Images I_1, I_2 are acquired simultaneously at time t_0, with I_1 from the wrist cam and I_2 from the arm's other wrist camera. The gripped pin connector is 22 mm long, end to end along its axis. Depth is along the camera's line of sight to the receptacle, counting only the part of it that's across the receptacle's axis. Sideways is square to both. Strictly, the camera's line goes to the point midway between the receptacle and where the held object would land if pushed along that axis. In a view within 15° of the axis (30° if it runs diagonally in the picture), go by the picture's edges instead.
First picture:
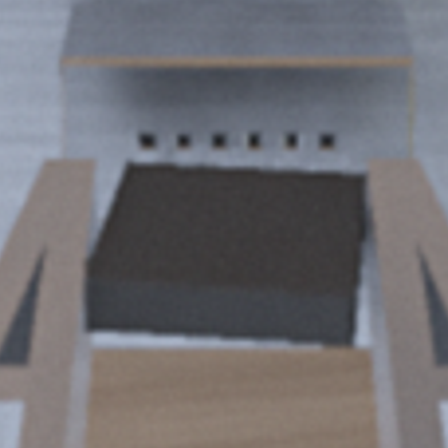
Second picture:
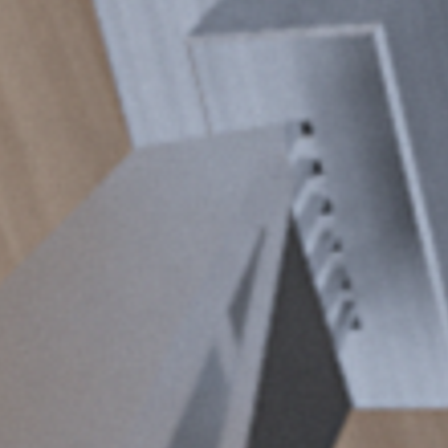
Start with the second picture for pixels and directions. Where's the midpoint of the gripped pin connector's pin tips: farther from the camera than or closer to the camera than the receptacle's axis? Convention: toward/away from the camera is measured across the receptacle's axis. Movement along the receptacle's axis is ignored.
closer

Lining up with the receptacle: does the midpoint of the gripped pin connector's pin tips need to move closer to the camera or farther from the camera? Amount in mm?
1 mm farther

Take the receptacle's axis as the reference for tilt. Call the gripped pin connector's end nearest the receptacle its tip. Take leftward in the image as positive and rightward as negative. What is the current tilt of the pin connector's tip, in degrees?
4°

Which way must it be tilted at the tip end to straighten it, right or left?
right
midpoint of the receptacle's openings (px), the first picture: (237, 142)
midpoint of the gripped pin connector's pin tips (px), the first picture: (254, 153)
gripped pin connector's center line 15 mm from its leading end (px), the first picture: (231, 255)
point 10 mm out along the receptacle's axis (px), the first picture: (237, 206)
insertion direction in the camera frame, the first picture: [0.00, -0.22, 0.98]
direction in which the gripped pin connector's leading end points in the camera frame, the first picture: [0.11, -0.22, 0.97]
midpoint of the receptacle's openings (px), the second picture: (326, 228)
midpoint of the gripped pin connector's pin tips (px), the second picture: (323, 217)
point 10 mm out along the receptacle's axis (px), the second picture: (260, 330)
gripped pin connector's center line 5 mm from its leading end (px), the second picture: (293, 275)
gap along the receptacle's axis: 1 mm
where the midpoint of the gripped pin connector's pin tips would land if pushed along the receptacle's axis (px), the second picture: (328, 209)
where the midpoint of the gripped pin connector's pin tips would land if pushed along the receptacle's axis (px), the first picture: (254, 147)

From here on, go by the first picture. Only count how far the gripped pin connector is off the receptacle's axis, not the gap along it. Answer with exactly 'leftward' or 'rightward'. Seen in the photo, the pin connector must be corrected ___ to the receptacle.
leftward

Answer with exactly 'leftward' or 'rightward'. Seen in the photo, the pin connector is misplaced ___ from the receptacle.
rightward
